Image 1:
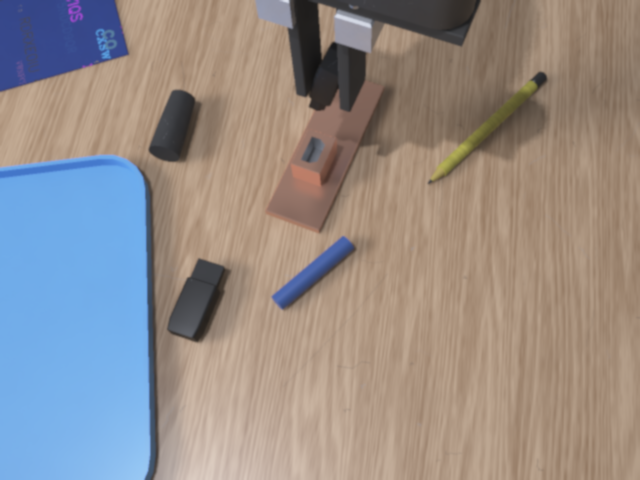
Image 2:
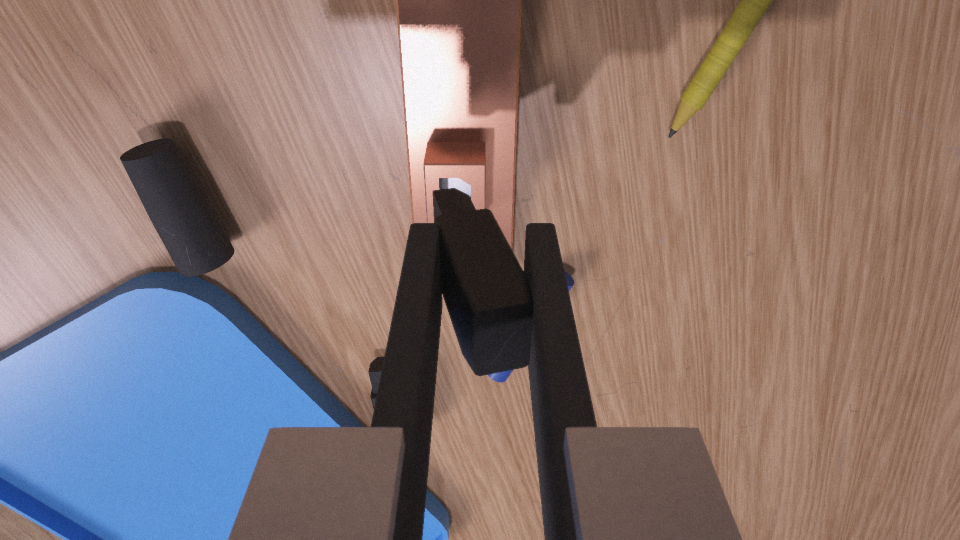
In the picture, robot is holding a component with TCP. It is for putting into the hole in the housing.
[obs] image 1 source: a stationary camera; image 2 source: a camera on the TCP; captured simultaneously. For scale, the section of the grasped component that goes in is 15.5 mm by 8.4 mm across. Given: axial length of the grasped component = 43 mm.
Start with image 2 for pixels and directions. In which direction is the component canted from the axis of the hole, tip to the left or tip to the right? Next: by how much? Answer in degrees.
Left, 15°

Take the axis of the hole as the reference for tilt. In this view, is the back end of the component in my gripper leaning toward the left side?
No

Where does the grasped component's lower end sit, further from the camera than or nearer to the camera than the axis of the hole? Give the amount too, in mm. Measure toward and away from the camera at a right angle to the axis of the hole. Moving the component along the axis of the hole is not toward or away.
Nearer, 13.9 mm

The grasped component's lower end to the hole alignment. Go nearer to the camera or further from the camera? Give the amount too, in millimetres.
Further, 13.9 mm

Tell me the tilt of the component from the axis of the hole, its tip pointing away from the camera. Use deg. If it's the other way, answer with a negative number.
-1
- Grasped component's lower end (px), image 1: (321, 98)
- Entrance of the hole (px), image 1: (313, 150)
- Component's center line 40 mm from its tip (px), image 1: (335, 61)
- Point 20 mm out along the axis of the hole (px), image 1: (311, 132)
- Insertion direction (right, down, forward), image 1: [0.05, 0.38, 0.92]
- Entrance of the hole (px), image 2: (455, 203)
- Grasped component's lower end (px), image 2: (451, 216)
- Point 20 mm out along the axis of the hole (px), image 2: (453, 239)
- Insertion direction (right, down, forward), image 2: [0.00, -0.57, 0.82]
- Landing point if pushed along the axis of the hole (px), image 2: (455, 159)
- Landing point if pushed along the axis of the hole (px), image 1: (323, 130)
